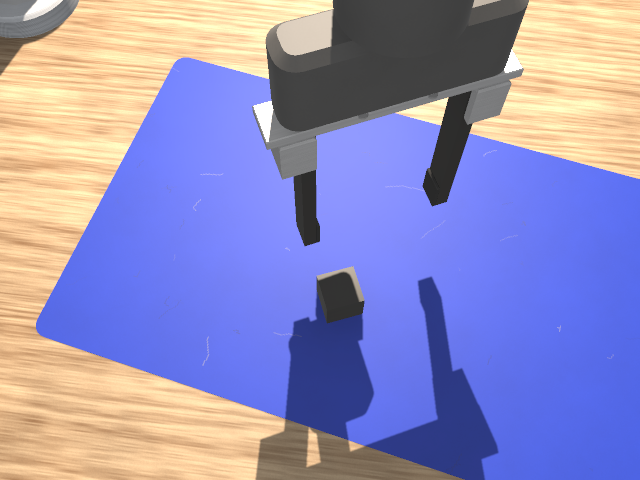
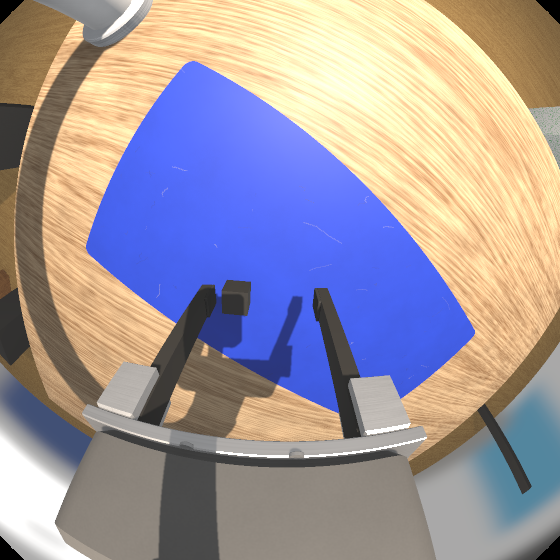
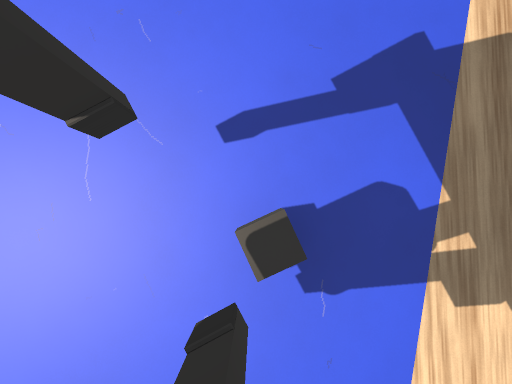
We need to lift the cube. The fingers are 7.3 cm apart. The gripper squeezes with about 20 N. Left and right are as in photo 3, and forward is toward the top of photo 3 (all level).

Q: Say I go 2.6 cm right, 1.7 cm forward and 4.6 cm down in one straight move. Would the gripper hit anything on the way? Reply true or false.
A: true
